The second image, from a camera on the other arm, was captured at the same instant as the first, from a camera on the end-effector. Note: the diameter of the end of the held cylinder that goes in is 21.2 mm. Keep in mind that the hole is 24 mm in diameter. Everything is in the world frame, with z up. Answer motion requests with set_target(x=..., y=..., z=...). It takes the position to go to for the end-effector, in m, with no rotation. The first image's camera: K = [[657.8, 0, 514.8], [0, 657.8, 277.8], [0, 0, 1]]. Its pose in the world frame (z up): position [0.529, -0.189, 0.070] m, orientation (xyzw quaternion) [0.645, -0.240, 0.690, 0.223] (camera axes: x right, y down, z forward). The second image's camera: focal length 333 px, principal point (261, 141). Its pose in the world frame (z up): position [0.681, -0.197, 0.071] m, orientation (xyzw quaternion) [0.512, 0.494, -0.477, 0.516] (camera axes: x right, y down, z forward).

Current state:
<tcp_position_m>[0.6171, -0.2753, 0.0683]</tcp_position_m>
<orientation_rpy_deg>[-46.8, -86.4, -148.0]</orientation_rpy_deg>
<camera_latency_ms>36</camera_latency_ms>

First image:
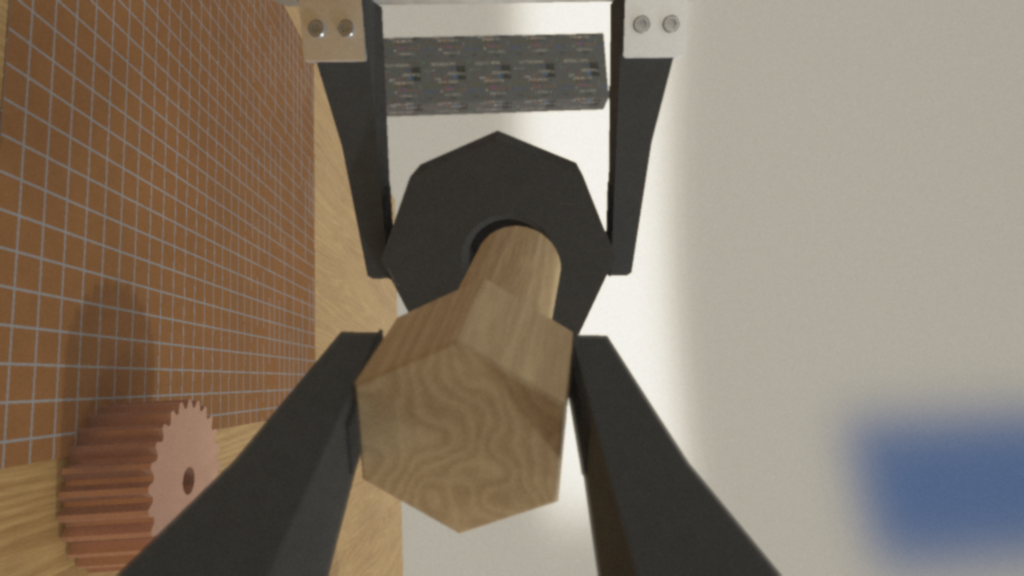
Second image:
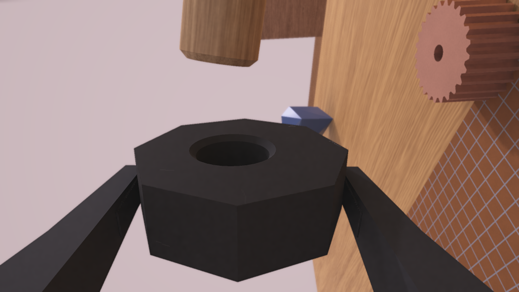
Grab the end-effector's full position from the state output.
[0.6171, -0.2753, 0.0683]
